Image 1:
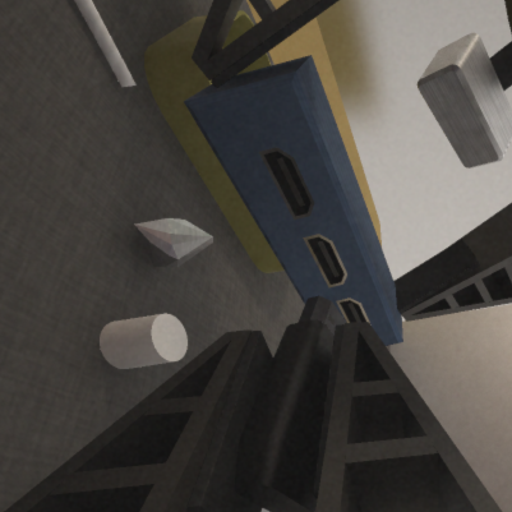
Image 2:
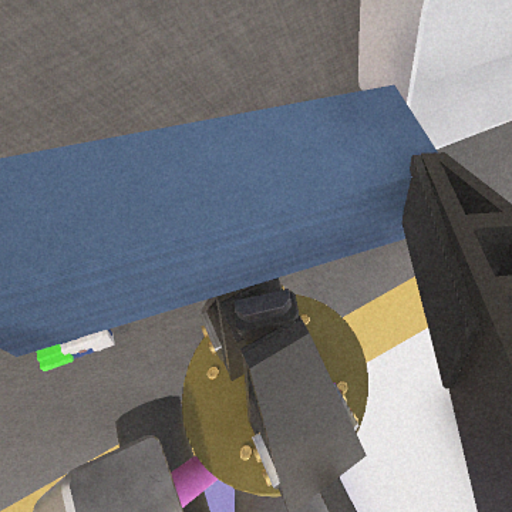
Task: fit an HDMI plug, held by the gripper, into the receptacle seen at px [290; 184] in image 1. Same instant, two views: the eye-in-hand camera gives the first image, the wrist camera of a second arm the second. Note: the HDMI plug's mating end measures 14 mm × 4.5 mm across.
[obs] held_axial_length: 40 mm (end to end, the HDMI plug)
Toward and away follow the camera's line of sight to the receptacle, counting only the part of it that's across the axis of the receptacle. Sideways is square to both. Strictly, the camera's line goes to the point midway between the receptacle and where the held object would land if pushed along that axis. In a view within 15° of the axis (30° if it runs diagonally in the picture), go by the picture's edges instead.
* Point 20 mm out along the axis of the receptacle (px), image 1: (272, 225)
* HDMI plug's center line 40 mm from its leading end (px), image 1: (276, 502)
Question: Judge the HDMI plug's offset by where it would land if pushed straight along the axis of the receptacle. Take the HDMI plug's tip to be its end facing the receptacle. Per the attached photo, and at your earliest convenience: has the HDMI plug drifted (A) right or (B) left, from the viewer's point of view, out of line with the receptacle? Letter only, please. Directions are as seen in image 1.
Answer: A
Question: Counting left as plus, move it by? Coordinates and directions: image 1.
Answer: 15.8 mm
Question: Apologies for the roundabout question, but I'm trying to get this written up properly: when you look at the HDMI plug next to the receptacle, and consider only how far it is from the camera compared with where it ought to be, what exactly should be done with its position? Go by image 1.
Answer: Move it closer to the camera
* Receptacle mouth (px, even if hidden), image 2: (139, 271)
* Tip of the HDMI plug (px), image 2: (262, 302)
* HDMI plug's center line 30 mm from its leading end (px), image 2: (271, 325)
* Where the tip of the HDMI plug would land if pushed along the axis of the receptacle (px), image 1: (342, 259)
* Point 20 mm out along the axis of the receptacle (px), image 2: (166, 309)
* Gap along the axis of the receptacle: 24.7 mm
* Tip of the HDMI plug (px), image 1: (334, 318)
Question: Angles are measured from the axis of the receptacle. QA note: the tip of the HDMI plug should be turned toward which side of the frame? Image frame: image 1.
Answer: Left
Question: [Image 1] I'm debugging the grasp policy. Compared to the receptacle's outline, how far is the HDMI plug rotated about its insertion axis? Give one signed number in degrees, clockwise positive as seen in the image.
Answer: -6°
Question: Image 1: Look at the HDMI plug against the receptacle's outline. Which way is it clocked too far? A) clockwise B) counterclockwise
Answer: B
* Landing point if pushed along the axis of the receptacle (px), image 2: (252, 256)
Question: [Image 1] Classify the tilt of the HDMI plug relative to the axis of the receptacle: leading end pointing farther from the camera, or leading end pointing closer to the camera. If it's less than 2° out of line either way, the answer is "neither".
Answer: Closer
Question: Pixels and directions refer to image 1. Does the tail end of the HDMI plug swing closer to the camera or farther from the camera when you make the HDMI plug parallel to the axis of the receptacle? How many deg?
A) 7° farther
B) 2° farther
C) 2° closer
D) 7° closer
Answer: D
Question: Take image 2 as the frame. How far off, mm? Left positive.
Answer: -20.3 mm
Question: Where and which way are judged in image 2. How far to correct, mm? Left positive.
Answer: 20.3 mm
